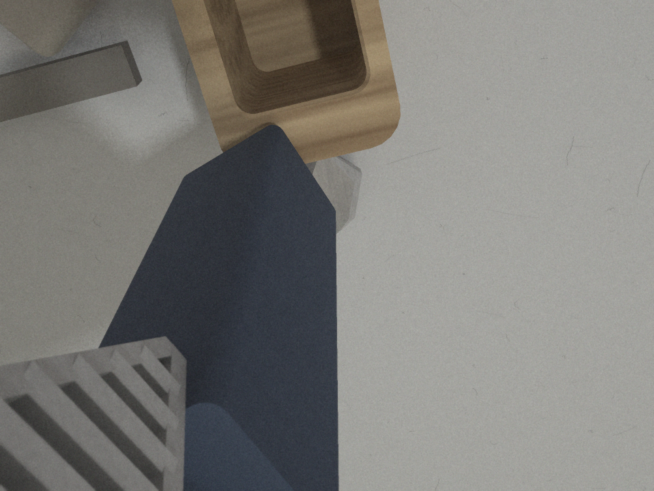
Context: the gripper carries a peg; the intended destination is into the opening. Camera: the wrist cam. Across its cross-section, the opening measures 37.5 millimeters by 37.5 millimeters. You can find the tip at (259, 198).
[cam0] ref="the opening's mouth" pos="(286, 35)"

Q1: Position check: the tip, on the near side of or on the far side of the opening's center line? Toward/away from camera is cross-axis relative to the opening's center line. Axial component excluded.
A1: far side
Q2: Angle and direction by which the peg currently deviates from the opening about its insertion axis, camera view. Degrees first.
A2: 17° counterclockwise
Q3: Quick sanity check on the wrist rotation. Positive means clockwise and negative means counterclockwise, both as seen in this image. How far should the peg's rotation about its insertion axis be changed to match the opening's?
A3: 17°
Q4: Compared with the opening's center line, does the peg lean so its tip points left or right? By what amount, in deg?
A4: 0°
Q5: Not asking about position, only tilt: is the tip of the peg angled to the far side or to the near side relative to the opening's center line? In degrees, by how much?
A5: 0°
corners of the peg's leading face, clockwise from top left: (177, 180), (276, 120), (340, 216), (244, 269)
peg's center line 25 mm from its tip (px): (250, 237)
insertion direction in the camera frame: [0.01, -0.45, 0.89]
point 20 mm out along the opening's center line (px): (281, 51)
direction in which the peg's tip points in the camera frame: [0.01, -0.45, 0.89]
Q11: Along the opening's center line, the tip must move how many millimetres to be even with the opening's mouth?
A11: Unclear from nearly end-on: about 0 to 18 mm. A side view would settle it.
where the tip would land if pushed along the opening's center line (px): (261, 192)
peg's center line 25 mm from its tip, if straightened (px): (250, 237)
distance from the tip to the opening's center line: 45.8 mm
